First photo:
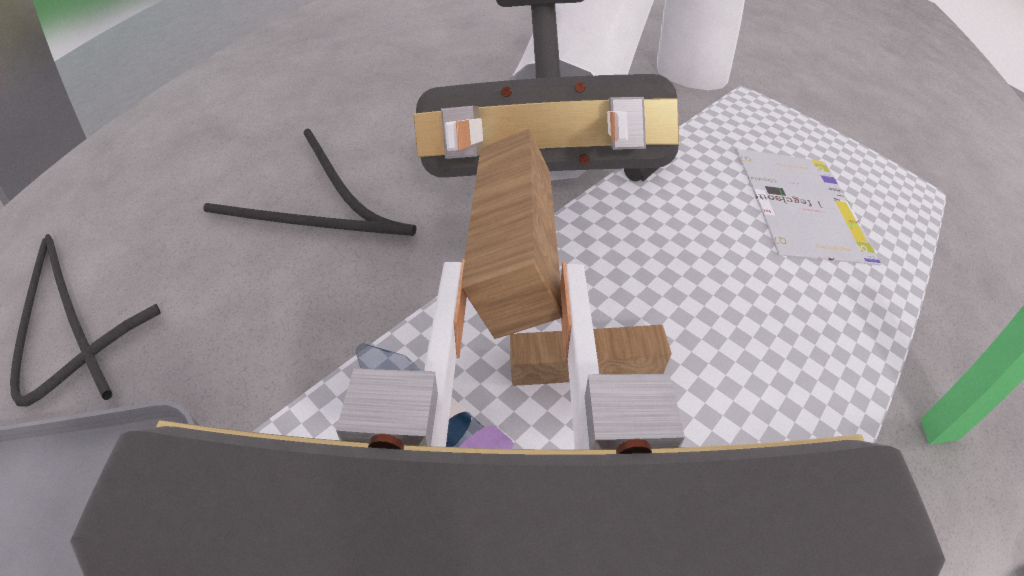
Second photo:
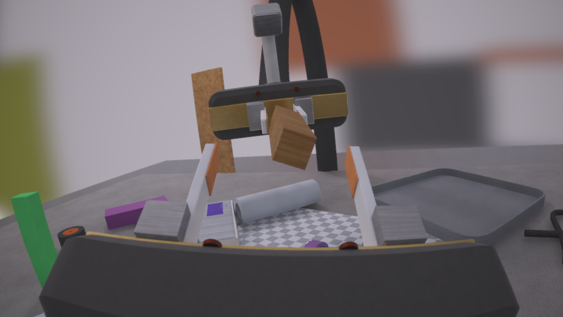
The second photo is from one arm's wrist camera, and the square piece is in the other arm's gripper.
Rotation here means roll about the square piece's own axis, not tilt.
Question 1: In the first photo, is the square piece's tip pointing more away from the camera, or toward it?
Away

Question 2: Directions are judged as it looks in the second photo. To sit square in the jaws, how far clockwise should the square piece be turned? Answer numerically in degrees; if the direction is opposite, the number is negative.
-25

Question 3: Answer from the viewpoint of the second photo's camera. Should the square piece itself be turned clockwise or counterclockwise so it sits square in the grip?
Counterclockwise

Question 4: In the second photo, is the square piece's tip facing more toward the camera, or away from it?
Toward
